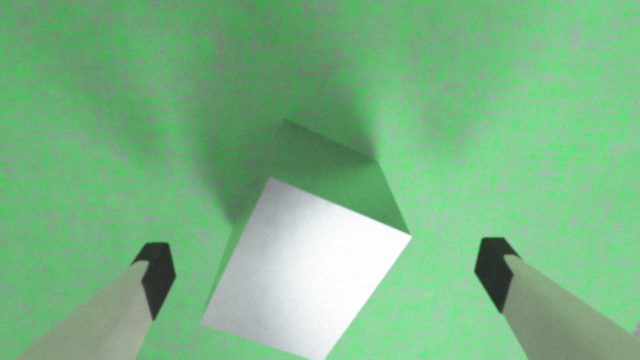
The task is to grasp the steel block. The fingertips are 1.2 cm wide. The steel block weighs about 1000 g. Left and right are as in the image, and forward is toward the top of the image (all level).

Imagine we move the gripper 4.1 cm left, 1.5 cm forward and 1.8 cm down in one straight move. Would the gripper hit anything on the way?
Yes.

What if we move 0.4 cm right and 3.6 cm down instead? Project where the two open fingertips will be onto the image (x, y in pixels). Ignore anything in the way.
[212, 206] and [451, 202]

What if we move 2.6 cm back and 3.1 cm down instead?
[206, 262] and [437, 258]

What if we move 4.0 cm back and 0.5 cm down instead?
[195, 335] and [453, 329]
